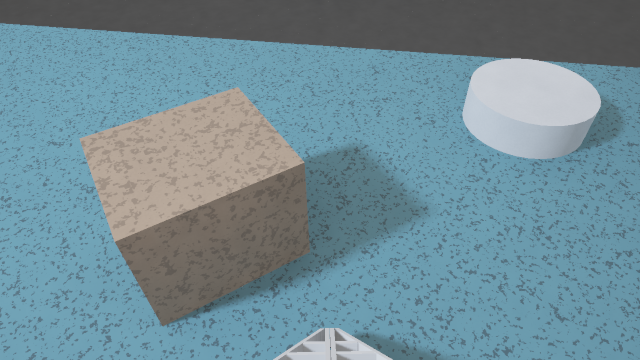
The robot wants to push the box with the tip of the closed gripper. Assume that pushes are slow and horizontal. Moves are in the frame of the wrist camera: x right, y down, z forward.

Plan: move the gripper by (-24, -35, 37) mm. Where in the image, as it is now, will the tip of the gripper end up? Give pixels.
(273, 226)

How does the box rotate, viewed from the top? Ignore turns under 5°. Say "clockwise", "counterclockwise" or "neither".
counterclockwise

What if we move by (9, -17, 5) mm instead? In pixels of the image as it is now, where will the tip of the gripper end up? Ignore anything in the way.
(353, 286)
